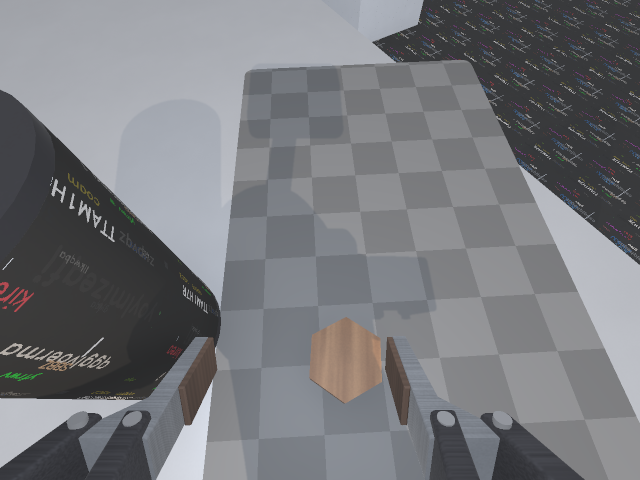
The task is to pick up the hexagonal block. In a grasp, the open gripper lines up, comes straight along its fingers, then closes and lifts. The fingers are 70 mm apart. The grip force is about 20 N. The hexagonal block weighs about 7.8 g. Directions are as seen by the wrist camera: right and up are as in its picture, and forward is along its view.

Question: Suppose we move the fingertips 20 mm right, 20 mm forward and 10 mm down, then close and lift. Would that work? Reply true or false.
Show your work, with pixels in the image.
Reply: Open fingertips: (272, 358) and (418, 358)
Their height above the table: 11 mm
Way in: clear.
The fingers overlap it by 12 mm from their tips.
Width at the pads: 33 mm
Once gripped, the pads press on it head-on.
Weight: about 7.8 g
Center of mass: (344, 359)
The pads can hold that.
Answer: true
